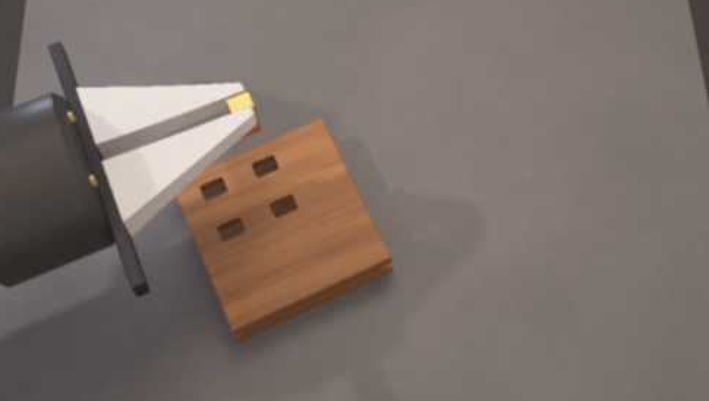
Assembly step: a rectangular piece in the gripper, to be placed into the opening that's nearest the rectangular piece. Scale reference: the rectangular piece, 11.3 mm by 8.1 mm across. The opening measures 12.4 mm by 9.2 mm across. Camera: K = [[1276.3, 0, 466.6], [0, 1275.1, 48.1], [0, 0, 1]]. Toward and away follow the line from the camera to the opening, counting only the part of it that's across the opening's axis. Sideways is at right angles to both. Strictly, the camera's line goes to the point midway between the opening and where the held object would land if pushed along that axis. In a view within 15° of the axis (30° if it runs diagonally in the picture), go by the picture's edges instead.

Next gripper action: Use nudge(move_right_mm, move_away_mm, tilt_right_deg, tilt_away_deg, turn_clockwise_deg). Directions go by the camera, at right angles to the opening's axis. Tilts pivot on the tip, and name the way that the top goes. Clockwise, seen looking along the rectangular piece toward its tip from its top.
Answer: nudge(2.4, -1.3, 0, 9, -2)
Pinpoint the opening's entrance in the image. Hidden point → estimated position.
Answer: (265,166)
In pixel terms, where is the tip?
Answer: (247,128)
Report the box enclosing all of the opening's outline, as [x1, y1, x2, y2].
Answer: [250, 153, 280, 178]
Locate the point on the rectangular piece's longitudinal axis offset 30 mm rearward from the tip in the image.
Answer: (240,106)
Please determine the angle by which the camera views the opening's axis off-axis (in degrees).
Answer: 27°
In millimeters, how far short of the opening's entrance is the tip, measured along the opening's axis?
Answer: 40 mm
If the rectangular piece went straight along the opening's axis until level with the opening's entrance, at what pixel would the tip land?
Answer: (260,165)
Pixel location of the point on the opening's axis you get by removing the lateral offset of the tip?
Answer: (253,128)
